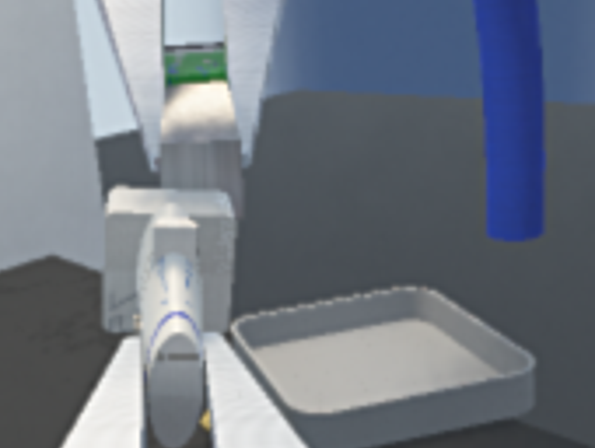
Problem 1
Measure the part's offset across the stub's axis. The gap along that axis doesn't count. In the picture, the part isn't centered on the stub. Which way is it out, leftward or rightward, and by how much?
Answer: Leftward, 6.9 mm

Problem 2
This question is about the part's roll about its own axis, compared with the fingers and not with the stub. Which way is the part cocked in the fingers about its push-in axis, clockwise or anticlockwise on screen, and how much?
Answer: clockwise, 6°

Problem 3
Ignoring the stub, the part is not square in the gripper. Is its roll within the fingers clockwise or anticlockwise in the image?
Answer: Clockwise

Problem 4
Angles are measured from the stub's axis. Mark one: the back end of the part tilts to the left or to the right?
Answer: right

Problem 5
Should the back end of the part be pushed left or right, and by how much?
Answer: Left, 2°

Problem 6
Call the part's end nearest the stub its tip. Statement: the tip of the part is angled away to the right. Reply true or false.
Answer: false

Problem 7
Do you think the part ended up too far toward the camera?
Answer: No

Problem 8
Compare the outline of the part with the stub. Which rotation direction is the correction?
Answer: Counterclockwise

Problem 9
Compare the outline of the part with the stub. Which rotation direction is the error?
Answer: Clockwise
